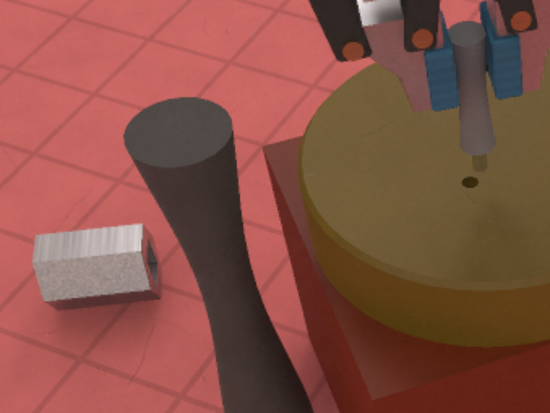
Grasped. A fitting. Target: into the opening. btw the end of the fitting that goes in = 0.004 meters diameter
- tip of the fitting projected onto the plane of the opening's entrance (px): (481, 186)

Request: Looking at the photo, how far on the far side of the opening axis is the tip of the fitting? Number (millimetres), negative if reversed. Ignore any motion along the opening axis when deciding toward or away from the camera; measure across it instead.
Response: -1.6

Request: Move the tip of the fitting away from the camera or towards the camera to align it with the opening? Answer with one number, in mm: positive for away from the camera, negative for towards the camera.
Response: +1.6
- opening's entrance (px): (470, 182)

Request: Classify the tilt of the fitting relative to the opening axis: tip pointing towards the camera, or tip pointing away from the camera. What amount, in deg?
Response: 1.0 degrees away
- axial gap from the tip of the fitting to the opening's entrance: 6.2 mm
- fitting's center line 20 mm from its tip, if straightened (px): (477, 99)
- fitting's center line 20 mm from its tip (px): (473, 100)
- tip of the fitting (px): (480, 166)
